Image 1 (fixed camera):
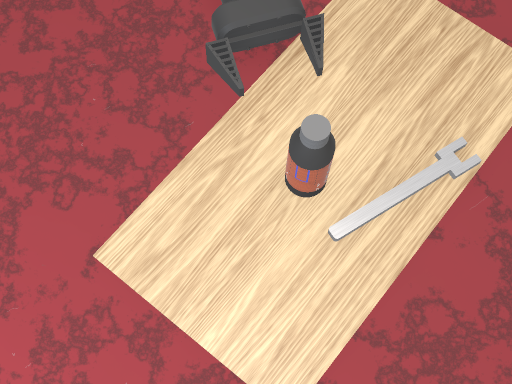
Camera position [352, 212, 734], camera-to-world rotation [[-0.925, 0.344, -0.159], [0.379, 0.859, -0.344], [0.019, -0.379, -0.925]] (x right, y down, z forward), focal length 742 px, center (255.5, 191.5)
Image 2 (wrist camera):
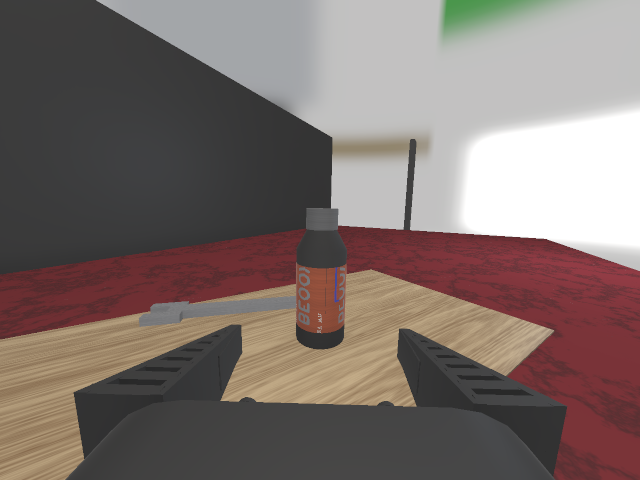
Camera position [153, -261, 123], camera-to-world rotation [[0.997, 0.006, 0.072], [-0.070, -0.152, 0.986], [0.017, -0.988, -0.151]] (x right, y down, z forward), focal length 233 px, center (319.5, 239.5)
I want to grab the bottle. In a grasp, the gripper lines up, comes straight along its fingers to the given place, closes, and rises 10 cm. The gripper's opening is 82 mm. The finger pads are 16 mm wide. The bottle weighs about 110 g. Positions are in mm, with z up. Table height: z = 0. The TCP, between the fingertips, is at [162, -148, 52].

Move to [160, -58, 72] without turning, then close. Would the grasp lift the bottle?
Yes.

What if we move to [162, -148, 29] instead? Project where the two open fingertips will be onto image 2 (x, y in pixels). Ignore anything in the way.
[243, 377] and [394, 382]

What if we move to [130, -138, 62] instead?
[186, 312] and [334, 316]

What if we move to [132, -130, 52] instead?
[198, 322] and [336, 325]

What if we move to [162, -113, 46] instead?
[255, 316] and [376, 319]

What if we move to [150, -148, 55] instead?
[219, 333] and [376, 337]

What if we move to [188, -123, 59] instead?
[294, 305] and [423, 308]

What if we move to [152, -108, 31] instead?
[243, 333] and [359, 336]
